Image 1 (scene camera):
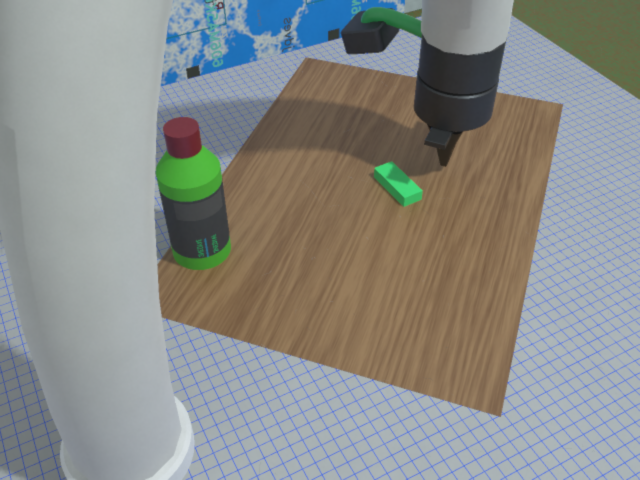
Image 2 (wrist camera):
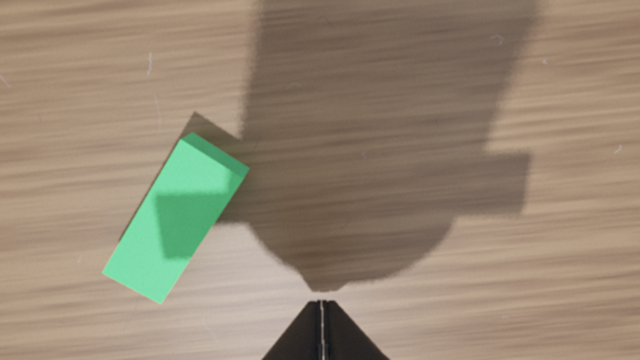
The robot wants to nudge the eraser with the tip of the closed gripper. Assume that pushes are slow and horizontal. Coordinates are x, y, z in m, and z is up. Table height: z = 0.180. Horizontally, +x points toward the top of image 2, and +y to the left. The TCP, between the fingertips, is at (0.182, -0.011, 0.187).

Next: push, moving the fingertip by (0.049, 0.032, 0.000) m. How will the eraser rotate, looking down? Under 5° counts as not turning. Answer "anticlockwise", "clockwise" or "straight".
anticlockwise
